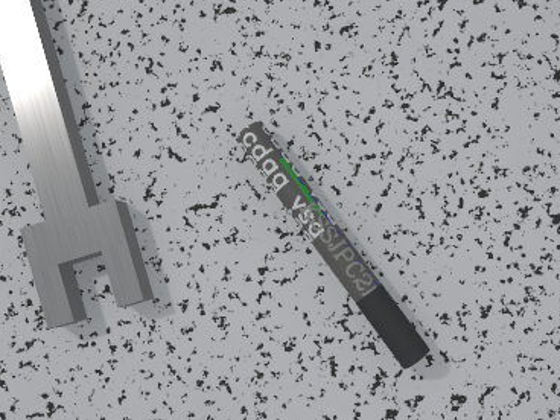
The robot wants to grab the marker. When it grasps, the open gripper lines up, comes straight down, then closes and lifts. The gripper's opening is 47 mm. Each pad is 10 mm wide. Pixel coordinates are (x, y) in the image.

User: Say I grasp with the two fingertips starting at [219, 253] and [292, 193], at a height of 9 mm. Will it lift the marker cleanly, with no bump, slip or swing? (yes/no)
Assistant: no
